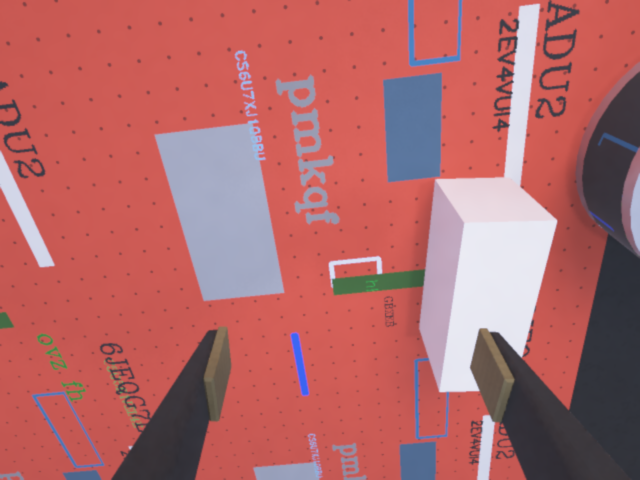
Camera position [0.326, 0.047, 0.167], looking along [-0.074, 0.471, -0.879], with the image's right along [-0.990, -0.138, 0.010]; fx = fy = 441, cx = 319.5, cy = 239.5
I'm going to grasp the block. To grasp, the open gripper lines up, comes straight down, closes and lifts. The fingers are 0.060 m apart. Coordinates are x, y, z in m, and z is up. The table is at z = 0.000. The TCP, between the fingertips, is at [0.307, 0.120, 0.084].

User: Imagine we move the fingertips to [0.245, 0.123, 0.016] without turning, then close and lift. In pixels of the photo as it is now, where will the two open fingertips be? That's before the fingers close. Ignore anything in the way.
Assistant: [416, 248] and [567, 250]

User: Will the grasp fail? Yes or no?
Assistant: No

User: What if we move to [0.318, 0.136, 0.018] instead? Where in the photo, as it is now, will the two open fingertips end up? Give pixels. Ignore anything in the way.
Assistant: [228, 258] and [380, 260]

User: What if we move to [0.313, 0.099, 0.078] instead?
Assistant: [210, 256] and [466, 259]

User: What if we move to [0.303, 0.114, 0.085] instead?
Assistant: [248, 331] and [499, 332]

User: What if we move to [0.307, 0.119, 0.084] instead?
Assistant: [230, 340] and [475, 342]

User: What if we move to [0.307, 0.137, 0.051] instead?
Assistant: [244, 316] and [426, 317]

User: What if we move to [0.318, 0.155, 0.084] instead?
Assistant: [185, 435] and [399, 435]

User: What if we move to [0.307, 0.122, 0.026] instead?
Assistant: [256, 239] and [422, 241]
